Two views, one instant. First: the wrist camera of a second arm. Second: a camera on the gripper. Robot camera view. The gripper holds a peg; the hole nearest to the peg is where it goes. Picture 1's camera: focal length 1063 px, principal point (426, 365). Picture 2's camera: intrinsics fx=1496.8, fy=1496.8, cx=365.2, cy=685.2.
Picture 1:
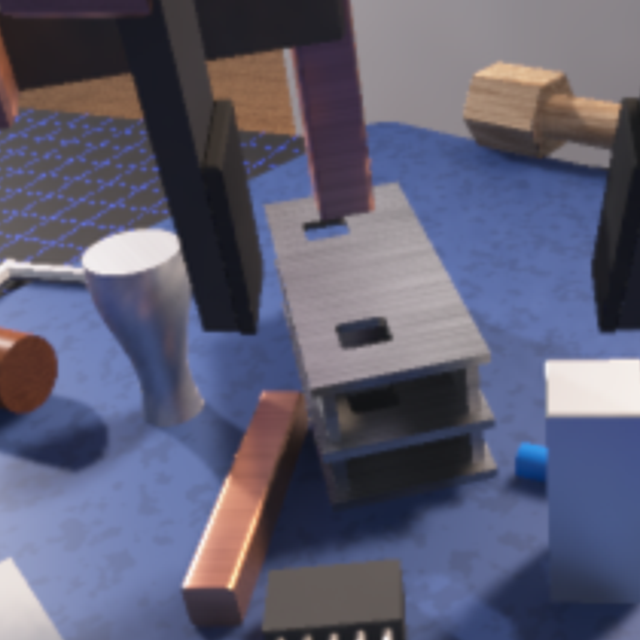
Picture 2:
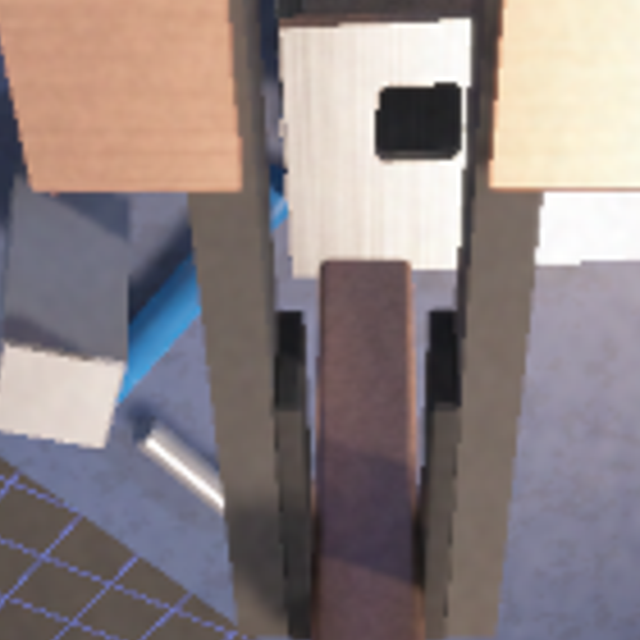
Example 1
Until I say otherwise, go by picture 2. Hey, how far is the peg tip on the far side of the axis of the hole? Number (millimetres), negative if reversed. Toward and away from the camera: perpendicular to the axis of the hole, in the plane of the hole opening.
-2.8
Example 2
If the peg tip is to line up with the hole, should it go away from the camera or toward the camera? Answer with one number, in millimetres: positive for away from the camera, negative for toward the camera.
2.8
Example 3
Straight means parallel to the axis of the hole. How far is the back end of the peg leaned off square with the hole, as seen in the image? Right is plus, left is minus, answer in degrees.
-4°
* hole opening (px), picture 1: (363, 332)
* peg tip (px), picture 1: (344, 203)
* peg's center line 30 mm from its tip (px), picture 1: (324, 58)
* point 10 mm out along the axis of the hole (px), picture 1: (358, 294)
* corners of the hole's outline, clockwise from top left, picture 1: (333, 324), (384, 315), (394, 340), (341, 351)
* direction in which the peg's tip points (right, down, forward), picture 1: [0.08, 0.79, 0.61]
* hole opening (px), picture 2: (419, 124)
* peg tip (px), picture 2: (365, 296)
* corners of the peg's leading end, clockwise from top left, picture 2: (318, 259), (412, 258), (410, 332), (320, 332)
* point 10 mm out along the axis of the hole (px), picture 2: (427, 168)
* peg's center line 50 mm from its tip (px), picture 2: (367, 617)
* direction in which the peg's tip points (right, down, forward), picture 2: [0.00, -0.81, 0.59]
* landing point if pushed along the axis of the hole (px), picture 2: (344, 118)
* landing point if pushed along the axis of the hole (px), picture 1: (365, 356)
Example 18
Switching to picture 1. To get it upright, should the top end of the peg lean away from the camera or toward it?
away
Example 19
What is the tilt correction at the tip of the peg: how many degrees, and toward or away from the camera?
4° toward the camera
